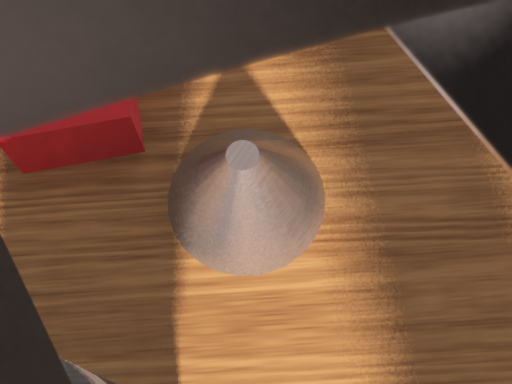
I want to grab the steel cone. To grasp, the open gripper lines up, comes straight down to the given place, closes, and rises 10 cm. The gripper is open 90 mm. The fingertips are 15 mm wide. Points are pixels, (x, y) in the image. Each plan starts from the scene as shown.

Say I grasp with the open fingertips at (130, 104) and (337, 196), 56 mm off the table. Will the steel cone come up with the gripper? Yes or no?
No

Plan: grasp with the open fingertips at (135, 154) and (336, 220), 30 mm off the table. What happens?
It slips out of the fingers as they lift.
